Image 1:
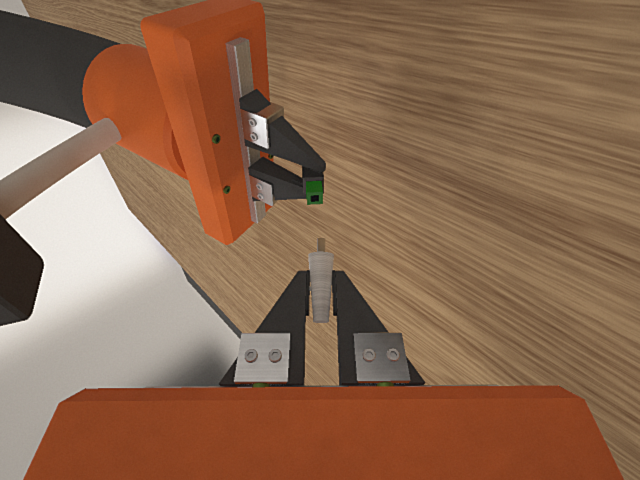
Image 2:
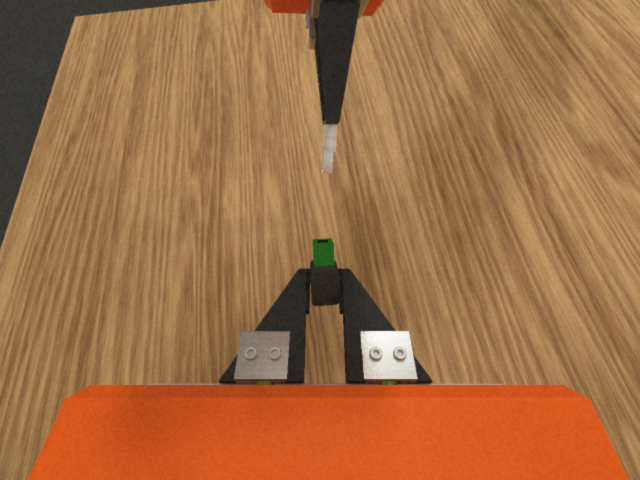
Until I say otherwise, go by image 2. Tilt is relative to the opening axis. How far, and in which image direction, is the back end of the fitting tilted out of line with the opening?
6° to the right
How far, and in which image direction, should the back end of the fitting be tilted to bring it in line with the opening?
6° to the left
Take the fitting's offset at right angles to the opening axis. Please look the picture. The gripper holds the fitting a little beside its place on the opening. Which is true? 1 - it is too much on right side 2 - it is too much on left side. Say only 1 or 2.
1
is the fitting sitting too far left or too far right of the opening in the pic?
too far right
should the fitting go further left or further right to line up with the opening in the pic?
further left
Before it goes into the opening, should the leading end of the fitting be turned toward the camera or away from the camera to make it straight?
toward
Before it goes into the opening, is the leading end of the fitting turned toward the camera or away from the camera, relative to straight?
away
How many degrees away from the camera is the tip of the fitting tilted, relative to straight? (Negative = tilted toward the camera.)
5°
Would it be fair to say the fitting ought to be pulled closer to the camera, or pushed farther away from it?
pulled
